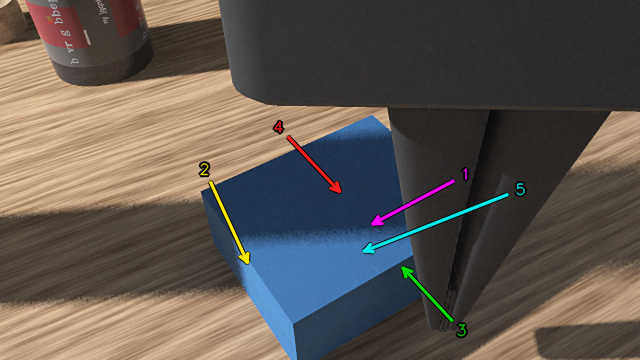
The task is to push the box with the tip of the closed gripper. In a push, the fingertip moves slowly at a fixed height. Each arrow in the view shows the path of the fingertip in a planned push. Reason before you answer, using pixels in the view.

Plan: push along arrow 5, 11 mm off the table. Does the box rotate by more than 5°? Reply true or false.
Center of mass: (339, 229)
Path: (507, 194) to (364, 251)
Looking along the push, its line passes 11 mm left of the center of mass.
Pushing on the left turns it clockwise.
Answer: true
